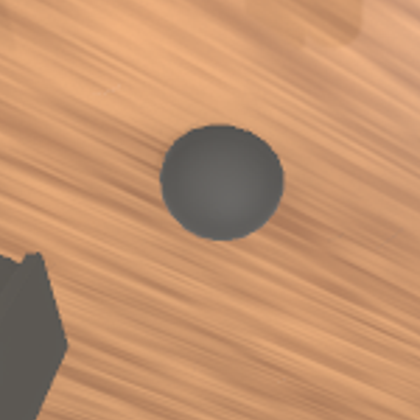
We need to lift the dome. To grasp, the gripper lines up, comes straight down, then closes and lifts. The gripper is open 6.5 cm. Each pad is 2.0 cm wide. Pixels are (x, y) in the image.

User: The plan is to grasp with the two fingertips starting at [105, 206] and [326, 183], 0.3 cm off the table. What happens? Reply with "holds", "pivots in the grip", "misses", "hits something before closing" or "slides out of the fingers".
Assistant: holds
